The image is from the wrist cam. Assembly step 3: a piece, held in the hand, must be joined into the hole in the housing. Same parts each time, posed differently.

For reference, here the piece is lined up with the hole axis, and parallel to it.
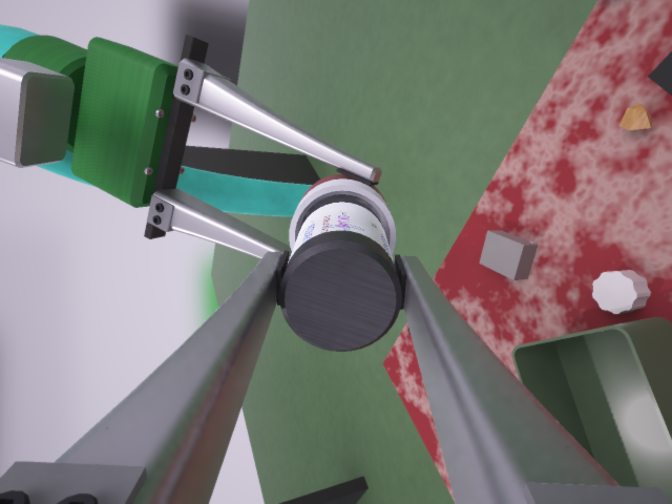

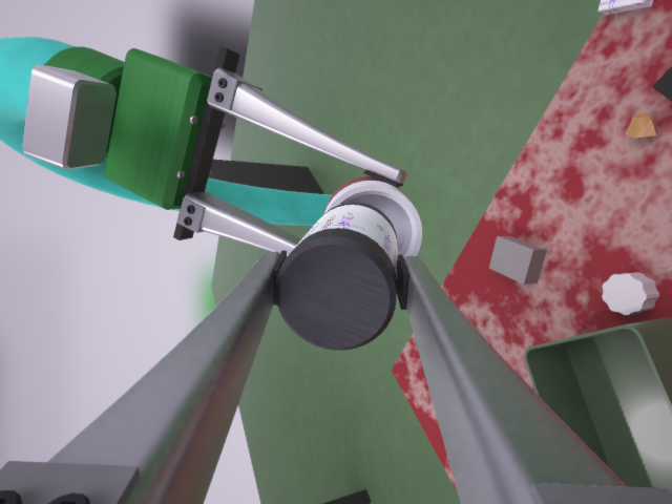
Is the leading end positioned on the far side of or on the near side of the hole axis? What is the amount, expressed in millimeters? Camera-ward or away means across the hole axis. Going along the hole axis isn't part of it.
1.4 mm to the near side
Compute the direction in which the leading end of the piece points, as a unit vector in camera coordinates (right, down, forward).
[0.15, -0.29, 0.95]

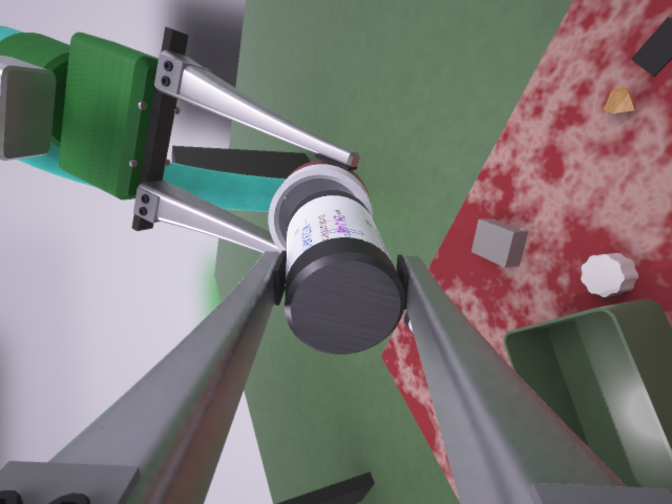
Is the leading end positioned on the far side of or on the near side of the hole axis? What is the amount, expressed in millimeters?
0.7 mm to the far side
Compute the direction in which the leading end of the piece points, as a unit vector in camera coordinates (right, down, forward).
[-0.09, -0.44, 0.89]

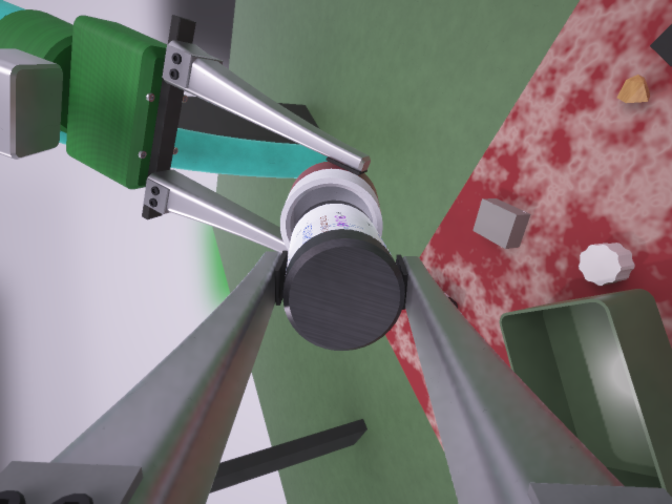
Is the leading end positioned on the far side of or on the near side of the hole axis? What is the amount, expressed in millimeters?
1.8 mm to the far side
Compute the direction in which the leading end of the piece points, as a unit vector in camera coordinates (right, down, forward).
[-0.06, -0.31, 0.95]

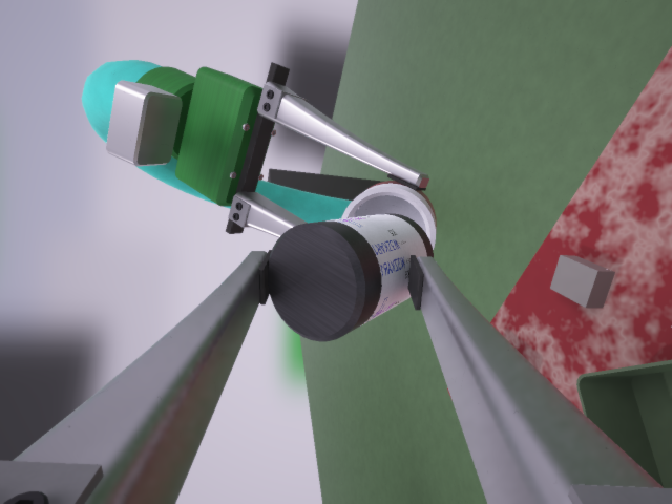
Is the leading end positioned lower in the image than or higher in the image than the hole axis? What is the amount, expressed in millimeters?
3.3 mm lower
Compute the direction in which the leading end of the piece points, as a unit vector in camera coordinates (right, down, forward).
[0.53, -0.13, 0.84]

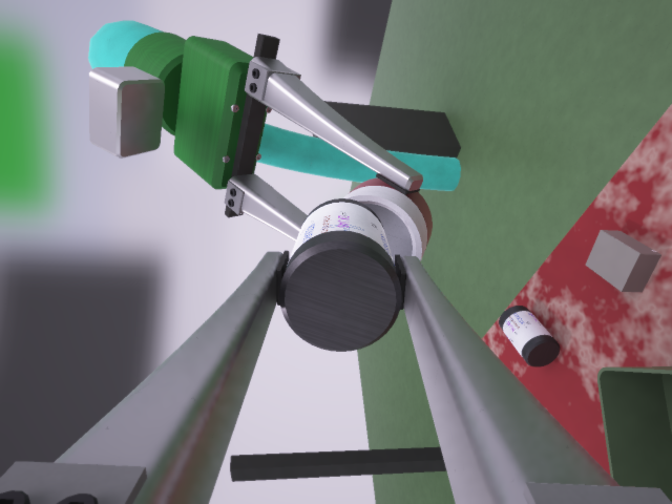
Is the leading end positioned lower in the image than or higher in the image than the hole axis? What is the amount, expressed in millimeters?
4.8 mm higher
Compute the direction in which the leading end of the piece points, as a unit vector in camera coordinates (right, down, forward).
[0.02, -0.33, 0.94]
